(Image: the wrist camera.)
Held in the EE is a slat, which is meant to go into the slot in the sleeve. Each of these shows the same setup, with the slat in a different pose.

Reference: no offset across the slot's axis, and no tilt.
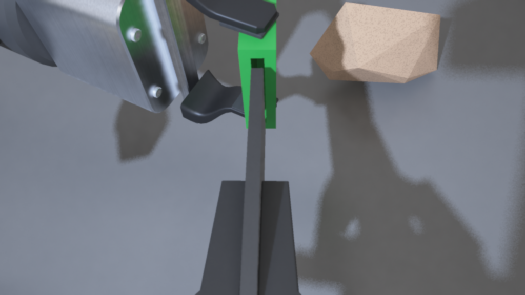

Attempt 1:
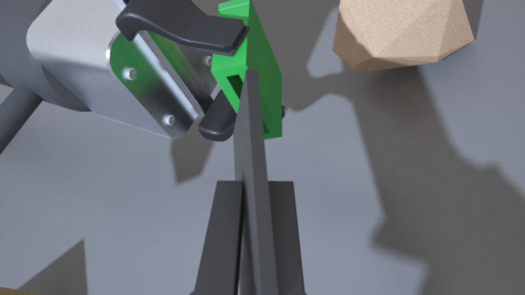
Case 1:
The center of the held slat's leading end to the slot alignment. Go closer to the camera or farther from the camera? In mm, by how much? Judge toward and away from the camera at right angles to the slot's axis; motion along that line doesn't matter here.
Farther, 3.3 mm
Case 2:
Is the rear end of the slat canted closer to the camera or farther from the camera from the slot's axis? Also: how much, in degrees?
Closer, 2°
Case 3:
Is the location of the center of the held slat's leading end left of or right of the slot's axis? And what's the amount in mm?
Left, 2.4 mm
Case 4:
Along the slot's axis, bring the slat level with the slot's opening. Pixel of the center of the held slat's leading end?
(244, 102)

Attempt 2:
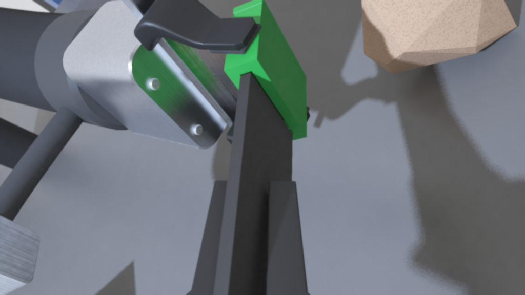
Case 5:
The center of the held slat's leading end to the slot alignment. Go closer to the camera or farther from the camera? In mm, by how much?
Closer, 0.1 mm
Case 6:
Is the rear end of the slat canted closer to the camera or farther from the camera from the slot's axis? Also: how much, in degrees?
0°
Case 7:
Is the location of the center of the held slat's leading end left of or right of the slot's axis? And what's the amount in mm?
Left, 0.2 mm
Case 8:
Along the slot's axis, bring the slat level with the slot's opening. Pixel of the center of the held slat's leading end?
(268, 106)

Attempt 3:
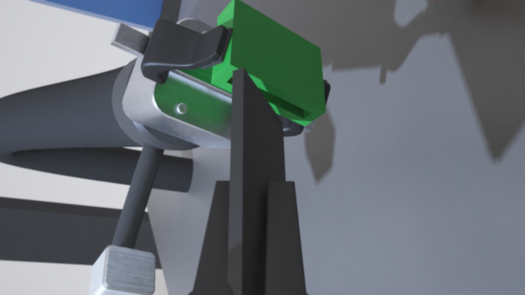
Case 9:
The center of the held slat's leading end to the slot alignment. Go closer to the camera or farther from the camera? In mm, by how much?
Farther, 5.1 mm
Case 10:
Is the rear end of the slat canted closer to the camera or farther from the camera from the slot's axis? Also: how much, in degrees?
Farther, 2°
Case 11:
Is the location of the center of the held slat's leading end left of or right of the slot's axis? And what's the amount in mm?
Left, 4.3 mm
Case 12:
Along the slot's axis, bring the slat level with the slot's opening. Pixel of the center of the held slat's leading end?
(260, 90)

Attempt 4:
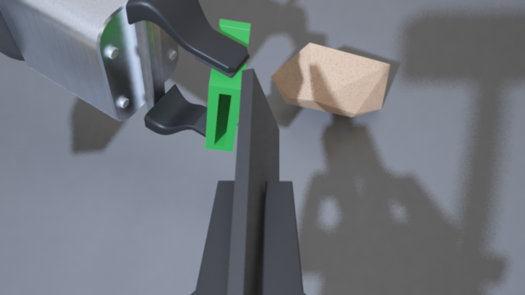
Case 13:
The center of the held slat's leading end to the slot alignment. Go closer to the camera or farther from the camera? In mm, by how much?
Farther, 20.3 mm
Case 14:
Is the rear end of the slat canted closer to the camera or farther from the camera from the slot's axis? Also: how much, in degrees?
Closer, 1°
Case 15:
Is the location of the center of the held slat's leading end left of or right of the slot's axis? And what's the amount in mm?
Right, 15.4 mm
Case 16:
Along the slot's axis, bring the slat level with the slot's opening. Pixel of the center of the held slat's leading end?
(262, 97)

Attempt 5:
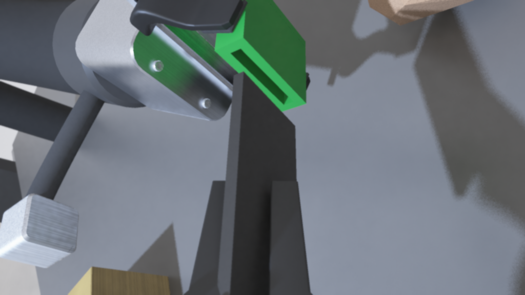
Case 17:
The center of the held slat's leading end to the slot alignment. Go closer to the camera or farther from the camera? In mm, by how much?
Farther, 2.2 mm
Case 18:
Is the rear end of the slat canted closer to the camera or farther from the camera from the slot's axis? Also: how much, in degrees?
Closer, 3°
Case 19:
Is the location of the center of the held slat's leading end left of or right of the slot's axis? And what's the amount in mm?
Right, 1.5 mm
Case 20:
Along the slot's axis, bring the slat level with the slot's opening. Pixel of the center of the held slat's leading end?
(268, 76)

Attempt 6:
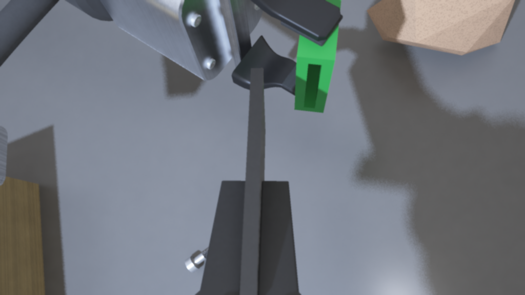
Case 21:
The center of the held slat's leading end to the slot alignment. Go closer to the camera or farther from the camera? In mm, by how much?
Farther, 3.1 mm
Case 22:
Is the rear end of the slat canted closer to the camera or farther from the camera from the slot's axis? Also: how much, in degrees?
Closer, 15°
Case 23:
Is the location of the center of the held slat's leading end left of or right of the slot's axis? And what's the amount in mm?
Left, 19.9 mm
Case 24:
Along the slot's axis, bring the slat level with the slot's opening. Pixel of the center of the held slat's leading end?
(262, 78)

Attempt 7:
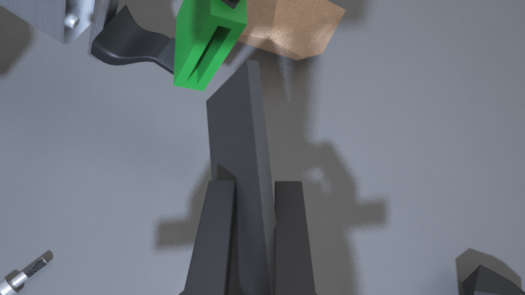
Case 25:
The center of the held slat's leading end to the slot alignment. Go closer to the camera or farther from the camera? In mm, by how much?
Farther, 4.0 mm
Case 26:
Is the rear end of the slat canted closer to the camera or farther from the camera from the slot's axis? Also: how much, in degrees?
Farther, 9°
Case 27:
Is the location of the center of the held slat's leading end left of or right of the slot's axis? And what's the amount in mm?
Right, 8.5 mm
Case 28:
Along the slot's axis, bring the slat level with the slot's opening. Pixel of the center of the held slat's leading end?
(229, 52)
